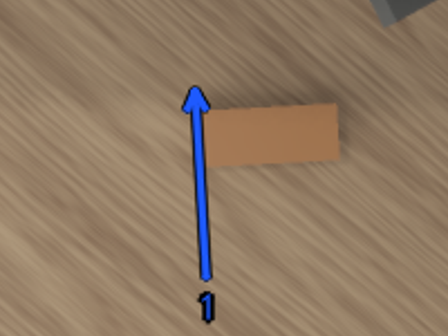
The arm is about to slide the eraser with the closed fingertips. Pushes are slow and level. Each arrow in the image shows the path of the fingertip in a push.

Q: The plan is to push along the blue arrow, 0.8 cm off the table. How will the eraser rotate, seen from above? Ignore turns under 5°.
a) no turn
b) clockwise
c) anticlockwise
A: b
